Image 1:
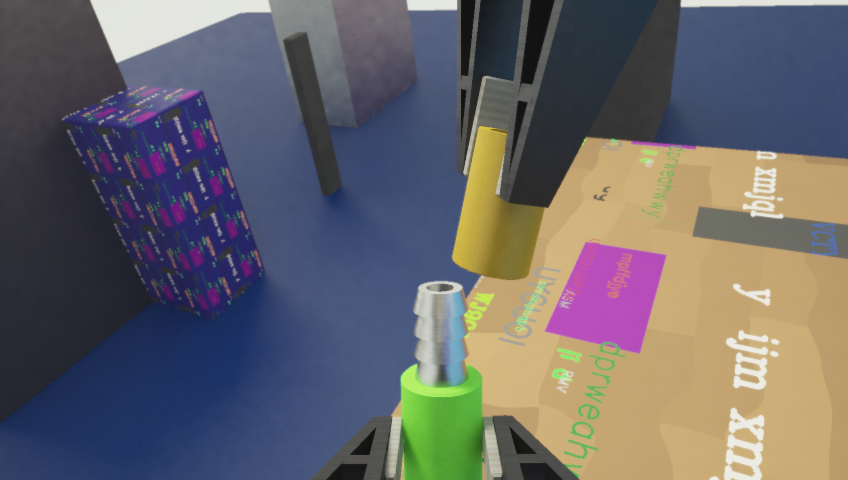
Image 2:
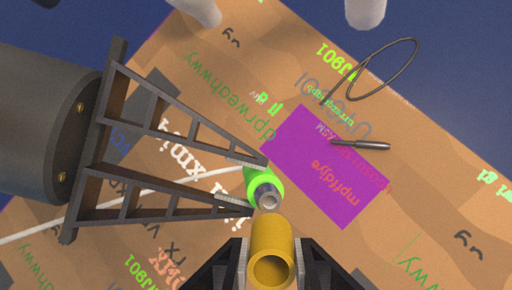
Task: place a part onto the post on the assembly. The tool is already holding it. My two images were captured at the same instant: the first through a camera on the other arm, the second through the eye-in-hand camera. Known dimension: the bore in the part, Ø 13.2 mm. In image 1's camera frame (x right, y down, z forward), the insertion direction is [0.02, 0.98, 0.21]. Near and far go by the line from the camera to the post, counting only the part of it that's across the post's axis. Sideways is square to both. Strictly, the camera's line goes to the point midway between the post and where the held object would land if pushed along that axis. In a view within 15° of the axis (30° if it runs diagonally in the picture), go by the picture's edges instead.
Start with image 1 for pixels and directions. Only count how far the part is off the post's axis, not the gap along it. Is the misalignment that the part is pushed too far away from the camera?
Yes
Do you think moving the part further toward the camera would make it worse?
No
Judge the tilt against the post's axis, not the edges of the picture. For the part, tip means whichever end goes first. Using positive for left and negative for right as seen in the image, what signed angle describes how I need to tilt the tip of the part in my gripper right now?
-12°
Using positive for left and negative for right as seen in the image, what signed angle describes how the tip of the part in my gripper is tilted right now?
12°
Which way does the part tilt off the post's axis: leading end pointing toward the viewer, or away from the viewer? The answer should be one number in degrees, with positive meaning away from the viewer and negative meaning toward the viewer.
+2
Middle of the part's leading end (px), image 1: (490, 266)
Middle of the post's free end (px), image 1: (440, 287)
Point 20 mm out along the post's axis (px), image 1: (438, 200)
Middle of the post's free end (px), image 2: (270, 202)
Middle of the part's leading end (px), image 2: (271, 231)
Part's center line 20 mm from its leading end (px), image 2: (271, 255)
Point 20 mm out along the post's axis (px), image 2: (275, 213)
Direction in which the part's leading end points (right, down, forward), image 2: [0.04, -0.24, 0.97]
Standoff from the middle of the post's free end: 4.0 mm
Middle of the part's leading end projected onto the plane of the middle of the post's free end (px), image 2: (270, 228)
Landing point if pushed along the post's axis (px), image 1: (490, 282)
